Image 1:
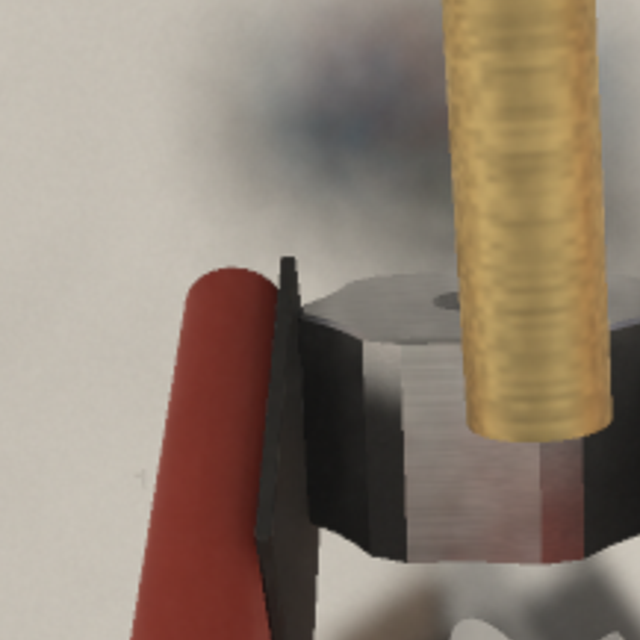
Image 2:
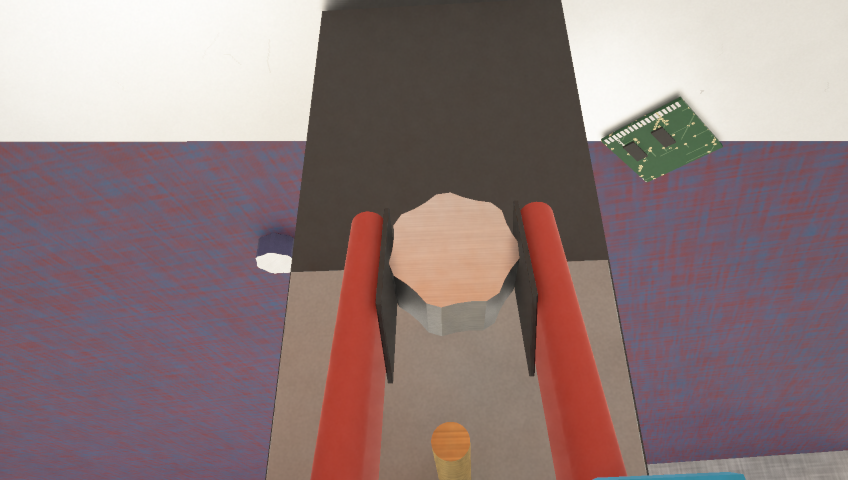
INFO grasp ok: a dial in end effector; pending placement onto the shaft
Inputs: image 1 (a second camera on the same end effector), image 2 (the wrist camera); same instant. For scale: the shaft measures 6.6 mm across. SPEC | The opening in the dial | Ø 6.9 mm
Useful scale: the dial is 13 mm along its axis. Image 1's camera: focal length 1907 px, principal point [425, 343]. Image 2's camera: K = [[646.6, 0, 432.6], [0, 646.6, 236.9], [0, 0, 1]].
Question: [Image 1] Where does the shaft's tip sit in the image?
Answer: [539, 419]

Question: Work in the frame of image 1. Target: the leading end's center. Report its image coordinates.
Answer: [487, 299]

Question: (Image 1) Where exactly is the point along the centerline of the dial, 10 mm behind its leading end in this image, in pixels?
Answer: [491, 457]

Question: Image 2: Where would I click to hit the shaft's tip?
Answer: [450, 441]

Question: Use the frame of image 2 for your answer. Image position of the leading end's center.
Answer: [453, 281]

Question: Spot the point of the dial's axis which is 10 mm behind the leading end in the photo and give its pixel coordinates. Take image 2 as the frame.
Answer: [453, 256]

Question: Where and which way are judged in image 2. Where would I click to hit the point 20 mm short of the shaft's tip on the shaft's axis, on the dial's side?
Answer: [445, 403]

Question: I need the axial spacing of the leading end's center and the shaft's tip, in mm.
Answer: 1.5 mm

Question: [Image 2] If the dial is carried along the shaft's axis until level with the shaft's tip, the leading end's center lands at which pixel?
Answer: [453, 284]

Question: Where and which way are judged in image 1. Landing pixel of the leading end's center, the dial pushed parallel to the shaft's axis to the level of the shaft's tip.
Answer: [486, 275]

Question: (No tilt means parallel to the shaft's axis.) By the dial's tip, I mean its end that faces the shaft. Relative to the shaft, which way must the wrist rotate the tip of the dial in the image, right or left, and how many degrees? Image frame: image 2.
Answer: Right, 2 degrees

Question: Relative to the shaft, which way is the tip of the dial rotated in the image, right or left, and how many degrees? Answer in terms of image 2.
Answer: Left, 2 degrees

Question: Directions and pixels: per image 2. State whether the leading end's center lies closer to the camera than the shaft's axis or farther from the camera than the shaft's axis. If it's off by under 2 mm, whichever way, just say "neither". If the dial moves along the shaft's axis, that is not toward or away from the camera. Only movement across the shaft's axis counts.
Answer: Farther

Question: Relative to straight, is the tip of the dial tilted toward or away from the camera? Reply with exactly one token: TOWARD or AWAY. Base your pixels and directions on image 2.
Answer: AWAY

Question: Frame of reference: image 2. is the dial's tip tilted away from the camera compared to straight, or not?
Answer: yes
